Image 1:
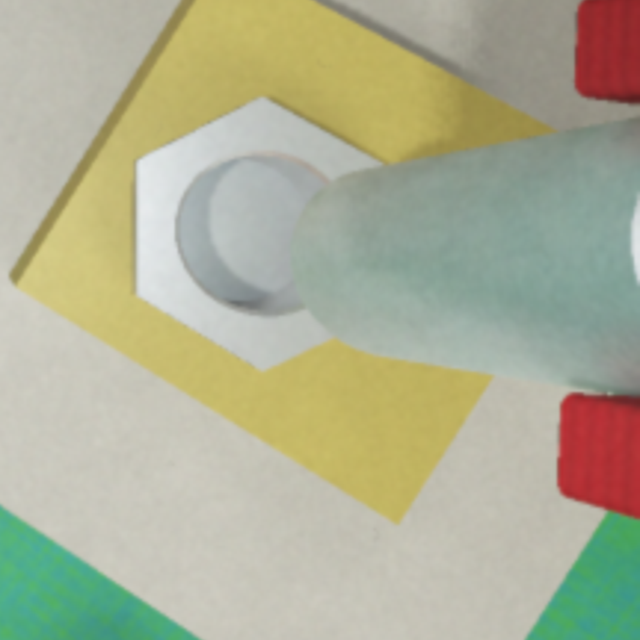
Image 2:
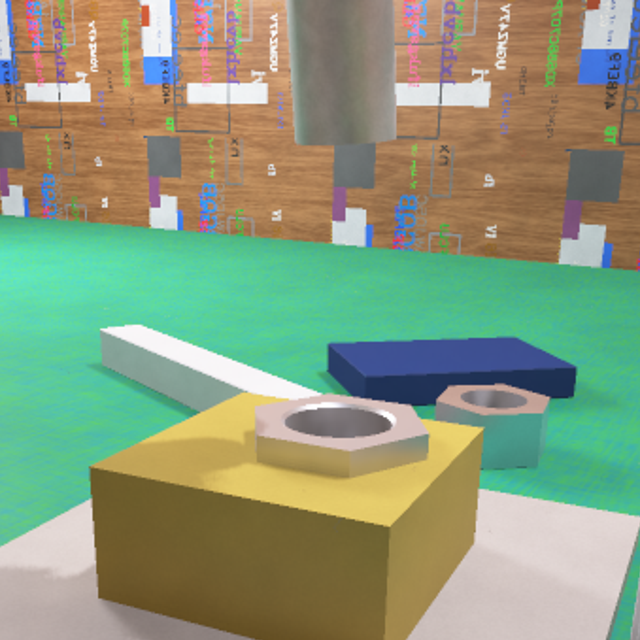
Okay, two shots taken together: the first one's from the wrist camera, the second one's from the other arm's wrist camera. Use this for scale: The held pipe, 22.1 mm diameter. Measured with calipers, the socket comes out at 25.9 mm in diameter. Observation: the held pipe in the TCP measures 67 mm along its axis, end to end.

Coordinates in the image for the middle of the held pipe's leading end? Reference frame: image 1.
(389, 261)
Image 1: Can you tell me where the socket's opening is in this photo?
(262, 232)
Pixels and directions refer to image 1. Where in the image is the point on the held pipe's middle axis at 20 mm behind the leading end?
(473, 260)
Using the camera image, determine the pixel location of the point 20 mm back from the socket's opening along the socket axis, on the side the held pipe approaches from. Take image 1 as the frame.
(294, 236)
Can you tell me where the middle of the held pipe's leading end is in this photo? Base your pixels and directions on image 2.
(345, 140)
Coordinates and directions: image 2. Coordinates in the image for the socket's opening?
(338, 419)
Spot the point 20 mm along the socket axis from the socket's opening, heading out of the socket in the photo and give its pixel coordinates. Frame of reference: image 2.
(340, 336)
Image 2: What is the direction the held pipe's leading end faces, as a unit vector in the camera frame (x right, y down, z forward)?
[0.05, 0.92, 0.40]
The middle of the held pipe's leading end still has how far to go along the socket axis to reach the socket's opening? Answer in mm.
62.9 mm
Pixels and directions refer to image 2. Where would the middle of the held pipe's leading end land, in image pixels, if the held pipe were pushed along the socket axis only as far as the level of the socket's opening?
(338, 417)
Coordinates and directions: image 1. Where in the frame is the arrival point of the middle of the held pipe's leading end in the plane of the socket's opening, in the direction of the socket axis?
(261, 241)
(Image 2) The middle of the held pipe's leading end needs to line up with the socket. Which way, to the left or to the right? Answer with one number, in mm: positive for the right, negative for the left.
0.1
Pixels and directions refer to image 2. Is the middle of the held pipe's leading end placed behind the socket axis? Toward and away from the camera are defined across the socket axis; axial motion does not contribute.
yes
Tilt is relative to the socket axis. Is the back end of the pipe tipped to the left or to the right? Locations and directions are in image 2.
left
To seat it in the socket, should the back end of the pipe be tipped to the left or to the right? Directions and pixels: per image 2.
right
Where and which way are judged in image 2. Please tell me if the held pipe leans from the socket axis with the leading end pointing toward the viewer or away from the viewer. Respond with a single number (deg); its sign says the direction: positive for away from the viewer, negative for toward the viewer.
4
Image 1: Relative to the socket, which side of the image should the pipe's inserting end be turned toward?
Right
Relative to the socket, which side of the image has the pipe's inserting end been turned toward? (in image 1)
Left
